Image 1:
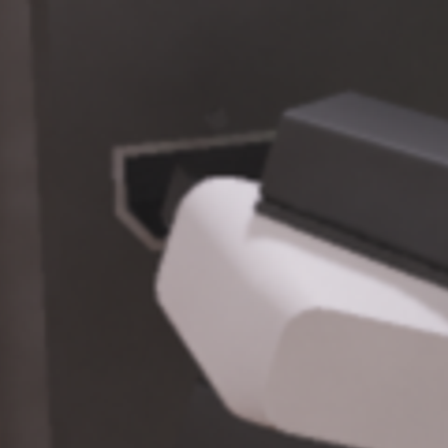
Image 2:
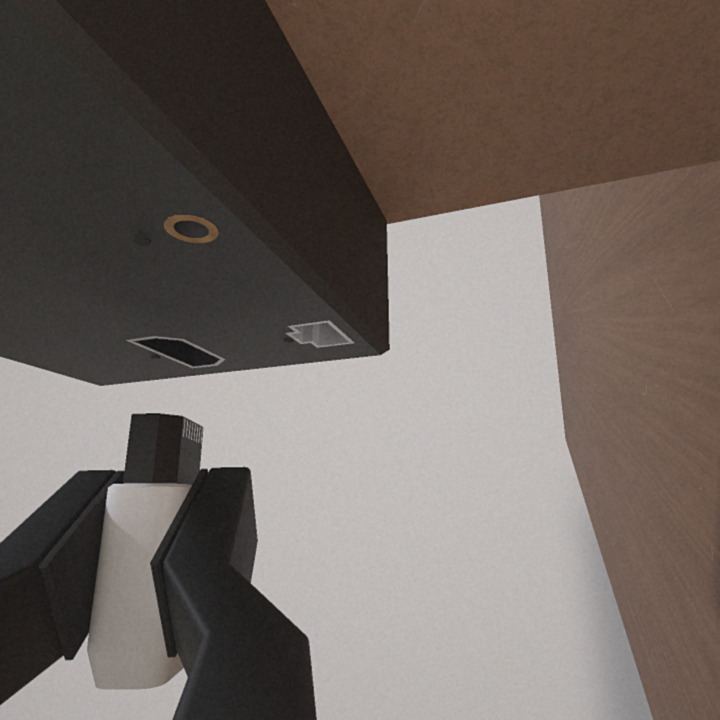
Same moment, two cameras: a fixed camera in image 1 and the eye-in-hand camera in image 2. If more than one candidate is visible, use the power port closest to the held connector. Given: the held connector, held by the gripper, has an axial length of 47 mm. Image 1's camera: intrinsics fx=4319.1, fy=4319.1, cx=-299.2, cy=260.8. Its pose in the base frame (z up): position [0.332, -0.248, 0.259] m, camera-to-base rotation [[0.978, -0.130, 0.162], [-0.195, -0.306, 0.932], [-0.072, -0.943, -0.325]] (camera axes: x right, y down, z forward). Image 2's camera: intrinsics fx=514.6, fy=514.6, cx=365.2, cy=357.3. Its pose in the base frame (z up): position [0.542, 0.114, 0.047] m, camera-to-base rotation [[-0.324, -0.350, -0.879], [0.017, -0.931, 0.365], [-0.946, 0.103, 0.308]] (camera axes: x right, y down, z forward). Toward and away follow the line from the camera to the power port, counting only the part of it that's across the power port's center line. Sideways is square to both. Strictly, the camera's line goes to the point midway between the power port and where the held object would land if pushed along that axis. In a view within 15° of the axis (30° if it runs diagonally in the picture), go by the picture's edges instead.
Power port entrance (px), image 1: (219, 189)
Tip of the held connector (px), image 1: (254, 226)
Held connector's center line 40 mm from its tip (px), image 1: (355, 360)
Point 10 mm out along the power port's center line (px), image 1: (242, 219)
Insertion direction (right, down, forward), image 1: [-0.12, -0.32, 0.94]
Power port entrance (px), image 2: (183, 352)
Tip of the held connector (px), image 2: (172, 421)
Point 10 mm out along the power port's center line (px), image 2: (179, 397)
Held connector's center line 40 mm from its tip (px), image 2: (151, 632)
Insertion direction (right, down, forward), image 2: [-0.01, -0.95, 0.30]
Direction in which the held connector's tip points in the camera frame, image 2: [-0.01, -0.96, 0.29]
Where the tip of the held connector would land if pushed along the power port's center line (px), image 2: (179, 353)
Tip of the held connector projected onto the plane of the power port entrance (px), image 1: (218, 180)

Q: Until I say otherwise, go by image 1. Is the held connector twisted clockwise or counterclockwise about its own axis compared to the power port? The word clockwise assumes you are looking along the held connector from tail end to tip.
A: Clockwise

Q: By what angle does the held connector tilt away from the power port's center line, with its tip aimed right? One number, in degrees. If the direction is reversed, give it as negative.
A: 1

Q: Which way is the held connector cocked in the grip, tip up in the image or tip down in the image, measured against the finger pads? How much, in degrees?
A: Down, 1°

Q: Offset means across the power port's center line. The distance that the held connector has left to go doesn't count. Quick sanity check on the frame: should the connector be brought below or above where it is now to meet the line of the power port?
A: Below

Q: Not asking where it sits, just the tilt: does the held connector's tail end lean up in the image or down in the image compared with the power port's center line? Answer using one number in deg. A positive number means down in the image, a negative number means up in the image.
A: 0

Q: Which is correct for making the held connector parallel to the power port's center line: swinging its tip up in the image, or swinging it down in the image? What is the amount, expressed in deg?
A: 0°

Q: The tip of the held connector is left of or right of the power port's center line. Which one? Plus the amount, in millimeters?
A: Left, 0.1 mm
